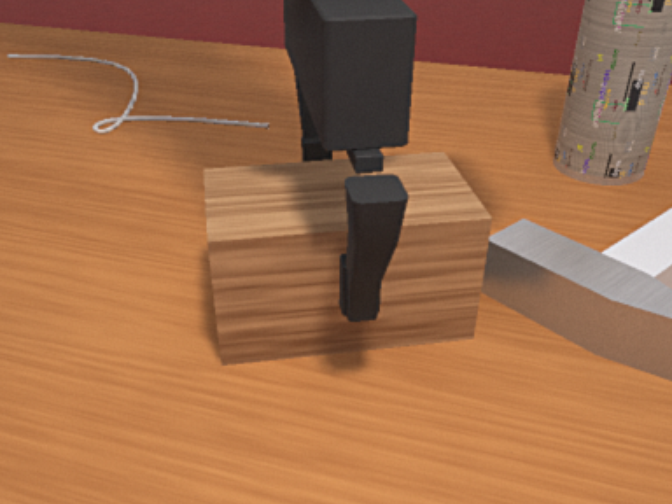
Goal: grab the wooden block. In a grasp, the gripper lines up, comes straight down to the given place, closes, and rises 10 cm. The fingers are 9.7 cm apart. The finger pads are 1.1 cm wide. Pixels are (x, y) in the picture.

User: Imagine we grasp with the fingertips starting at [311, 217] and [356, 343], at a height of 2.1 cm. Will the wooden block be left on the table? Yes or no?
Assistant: No
